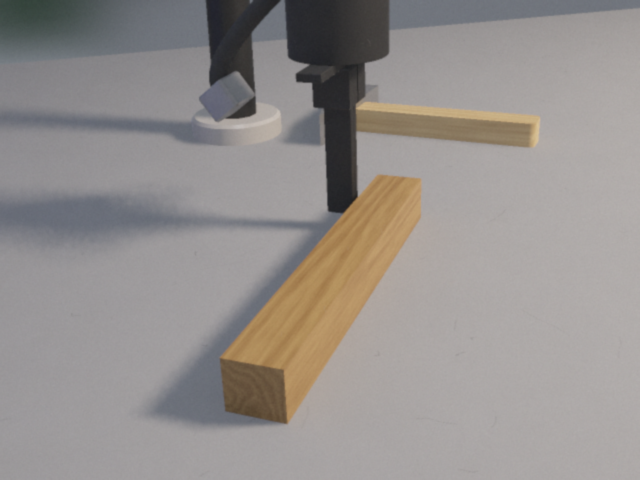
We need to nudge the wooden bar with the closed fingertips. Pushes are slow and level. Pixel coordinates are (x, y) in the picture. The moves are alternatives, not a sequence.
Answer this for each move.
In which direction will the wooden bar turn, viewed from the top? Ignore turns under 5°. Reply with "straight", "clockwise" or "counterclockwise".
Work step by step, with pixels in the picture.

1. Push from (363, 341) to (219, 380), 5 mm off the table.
Center of mass: (342, 272)
Looking along the push, its line passes 62 mm left of the center of mass.
Pushing on the left turns it clockwise.
Answer: clockwise

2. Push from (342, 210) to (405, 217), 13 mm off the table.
Center of mass: (342, 272)
Looking along the push, its line passes 99 mm left of the center of mass.
Pushing on the left turns it clockwise.
Answer: clockwise

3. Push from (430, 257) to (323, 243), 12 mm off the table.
Center of mass: (342, 272)
Looking along the push, its line passes 44 mm right of the center of mass.
Pushing on the right turns it counterclockwise.
Answer: counterclockwise

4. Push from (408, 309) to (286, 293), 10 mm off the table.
Center of mass: (342, 272)
Looking along the push, its line passes 25 mm left of the center of mass.
Pushing on the left turns it clockwise.
Answer: clockwise

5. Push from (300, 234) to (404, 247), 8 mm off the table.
Center of mass: (342, 272)
Looking along the push, its line passes 61 mm left of the center of mass.
Pushing on the left turns it clockwise.
Answer: clockwise
